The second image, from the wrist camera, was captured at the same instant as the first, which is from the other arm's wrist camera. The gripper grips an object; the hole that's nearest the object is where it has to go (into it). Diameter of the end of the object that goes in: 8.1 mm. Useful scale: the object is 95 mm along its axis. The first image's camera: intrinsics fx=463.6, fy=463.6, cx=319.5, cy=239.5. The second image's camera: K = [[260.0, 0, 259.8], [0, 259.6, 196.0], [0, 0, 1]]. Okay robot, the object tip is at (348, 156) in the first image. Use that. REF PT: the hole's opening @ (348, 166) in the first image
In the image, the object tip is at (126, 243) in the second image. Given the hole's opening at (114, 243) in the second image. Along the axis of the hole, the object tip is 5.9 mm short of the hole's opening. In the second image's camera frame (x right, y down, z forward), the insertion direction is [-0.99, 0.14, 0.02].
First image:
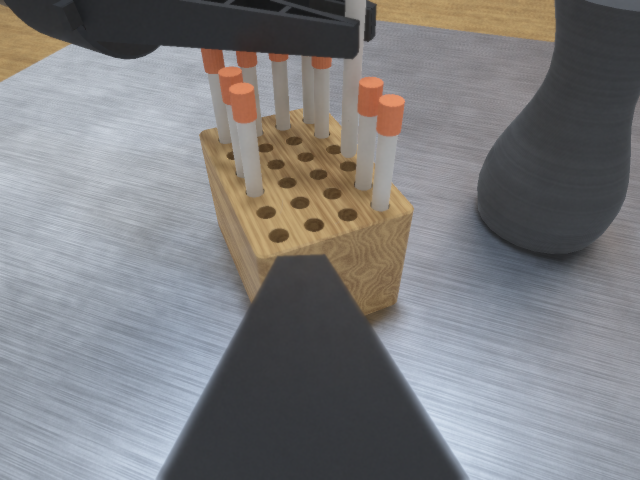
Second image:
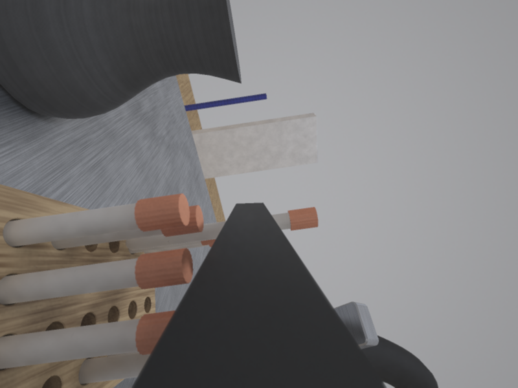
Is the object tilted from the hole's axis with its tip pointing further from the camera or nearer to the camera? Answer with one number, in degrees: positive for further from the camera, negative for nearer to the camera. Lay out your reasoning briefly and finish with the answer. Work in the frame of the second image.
If it were straight, the object would be seen about 61° from end-on
It's seen about 61° from end-on
Its tail end leans 61 - 61 = 0°
Answer: 0
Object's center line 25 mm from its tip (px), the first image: (350, 111)
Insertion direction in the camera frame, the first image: [0.00, 0.71, 0.70]
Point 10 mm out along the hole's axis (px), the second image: (134, 241)
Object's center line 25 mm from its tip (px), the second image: (175, 236)
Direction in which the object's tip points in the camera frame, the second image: [-0.99, 0.14, 0.02]
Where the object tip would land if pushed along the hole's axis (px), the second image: (115, 244)
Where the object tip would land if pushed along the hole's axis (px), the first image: (347, 166)
